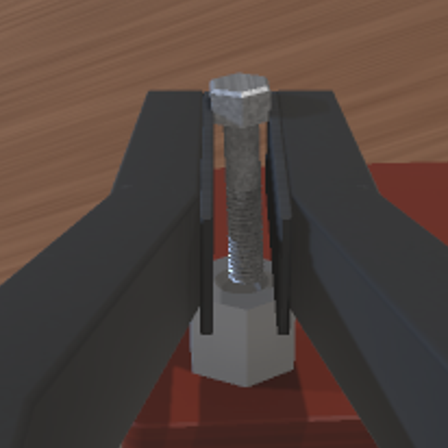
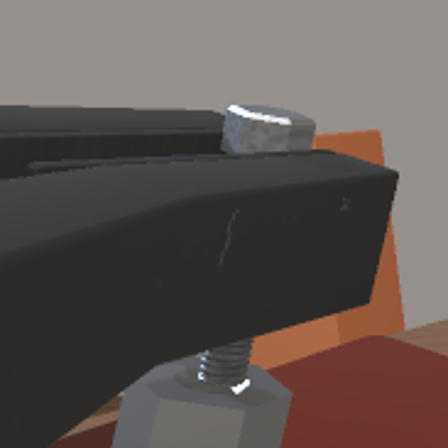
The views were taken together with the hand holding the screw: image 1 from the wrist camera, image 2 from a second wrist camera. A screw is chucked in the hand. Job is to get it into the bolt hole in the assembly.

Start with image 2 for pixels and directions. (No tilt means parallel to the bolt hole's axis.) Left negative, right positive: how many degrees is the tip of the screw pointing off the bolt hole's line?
1.8°
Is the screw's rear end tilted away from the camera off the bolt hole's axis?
yes
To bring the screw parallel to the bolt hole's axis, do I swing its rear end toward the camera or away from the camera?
toward
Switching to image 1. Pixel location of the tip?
(246, 276)
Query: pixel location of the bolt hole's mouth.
(241, 280)
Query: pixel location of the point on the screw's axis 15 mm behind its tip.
(242, 154)
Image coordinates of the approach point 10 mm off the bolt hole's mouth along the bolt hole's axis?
(242, 200)
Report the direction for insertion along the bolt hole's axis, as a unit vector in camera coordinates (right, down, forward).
[0.00, 0.93, 0.38]
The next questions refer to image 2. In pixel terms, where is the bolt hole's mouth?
(212, 380)
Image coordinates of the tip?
(221, 379)
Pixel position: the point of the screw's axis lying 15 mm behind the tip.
(254, 207)
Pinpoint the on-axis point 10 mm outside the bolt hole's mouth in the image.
(237, 267)
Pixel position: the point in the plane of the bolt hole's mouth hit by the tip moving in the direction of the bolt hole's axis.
(221, 382)
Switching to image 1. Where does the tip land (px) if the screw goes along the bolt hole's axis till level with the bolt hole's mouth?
(246, 278)
